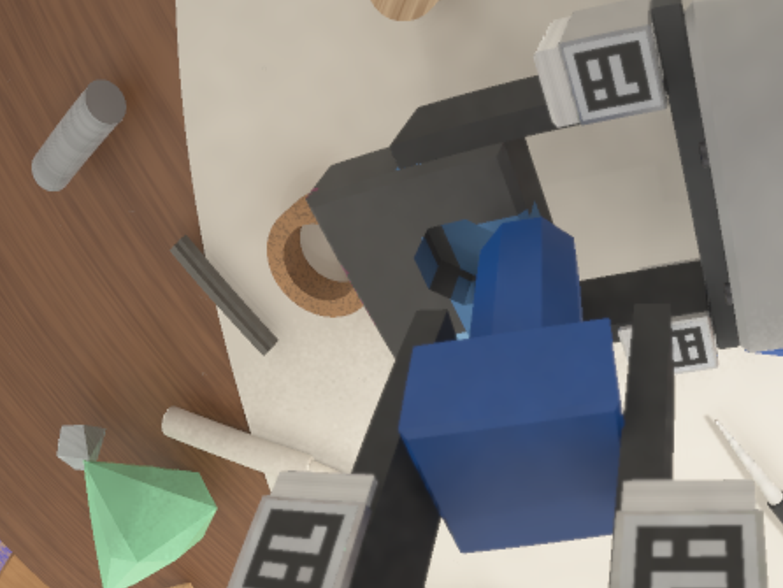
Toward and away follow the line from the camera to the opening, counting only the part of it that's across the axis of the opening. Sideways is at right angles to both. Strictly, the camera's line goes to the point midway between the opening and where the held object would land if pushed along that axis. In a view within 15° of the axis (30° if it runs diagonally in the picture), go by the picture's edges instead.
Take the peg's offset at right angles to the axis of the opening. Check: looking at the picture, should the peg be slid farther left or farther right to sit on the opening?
Farther left
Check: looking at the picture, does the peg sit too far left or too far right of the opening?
Too far right
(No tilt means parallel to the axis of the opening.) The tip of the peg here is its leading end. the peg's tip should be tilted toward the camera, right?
yes
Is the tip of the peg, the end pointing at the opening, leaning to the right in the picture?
No
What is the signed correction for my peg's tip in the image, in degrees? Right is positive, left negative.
6°
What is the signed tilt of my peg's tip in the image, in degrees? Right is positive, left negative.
-6°
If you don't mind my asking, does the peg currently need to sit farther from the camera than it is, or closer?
farther
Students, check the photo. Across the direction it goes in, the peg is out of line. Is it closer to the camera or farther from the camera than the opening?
Closer
